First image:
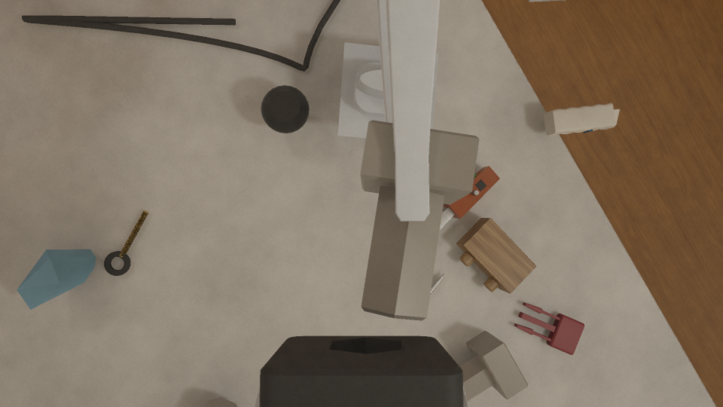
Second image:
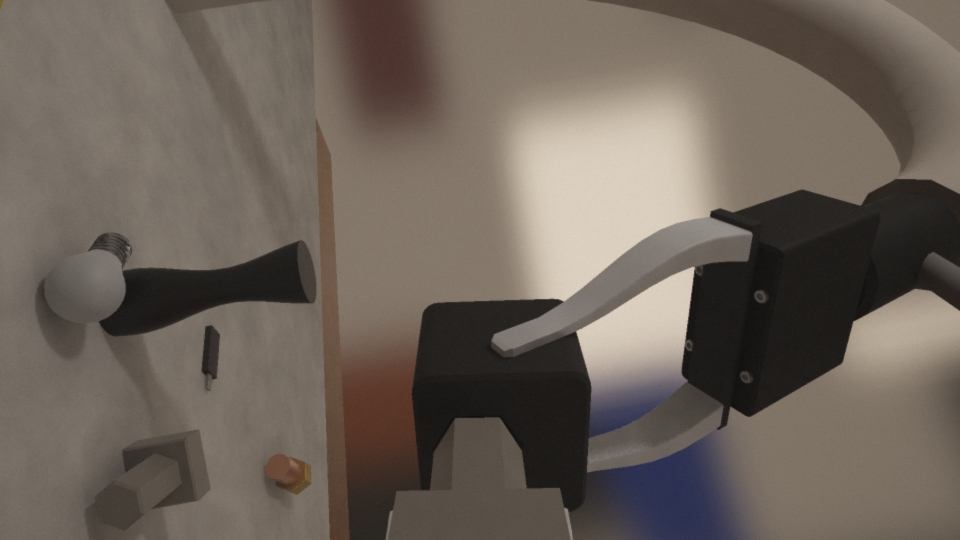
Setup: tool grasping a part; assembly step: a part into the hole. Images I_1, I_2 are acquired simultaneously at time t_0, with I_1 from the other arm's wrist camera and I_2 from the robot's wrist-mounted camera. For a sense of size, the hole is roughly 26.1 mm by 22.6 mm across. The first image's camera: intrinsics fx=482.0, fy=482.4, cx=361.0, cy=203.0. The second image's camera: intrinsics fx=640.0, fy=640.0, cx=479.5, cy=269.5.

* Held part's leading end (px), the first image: [392, 313]
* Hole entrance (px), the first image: [366, 345]
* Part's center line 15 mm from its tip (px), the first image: [399, 265]
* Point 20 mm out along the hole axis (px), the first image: [366, 279]
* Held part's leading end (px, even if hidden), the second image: [477, 449]
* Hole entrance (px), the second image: [478, 447]
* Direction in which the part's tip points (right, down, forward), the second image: [-0.01, -0.29, 0.96]
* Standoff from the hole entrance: 10 mm
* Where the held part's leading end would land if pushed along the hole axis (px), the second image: [477, 425]
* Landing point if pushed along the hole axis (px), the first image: [392, 345]
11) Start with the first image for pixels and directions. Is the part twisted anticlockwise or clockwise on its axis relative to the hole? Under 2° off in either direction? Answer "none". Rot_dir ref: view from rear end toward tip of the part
none
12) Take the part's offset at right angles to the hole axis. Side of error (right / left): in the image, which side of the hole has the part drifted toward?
Right
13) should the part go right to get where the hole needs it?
no
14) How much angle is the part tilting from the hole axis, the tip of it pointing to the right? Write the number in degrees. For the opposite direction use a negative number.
-9.1
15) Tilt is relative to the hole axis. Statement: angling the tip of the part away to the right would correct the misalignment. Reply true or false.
true
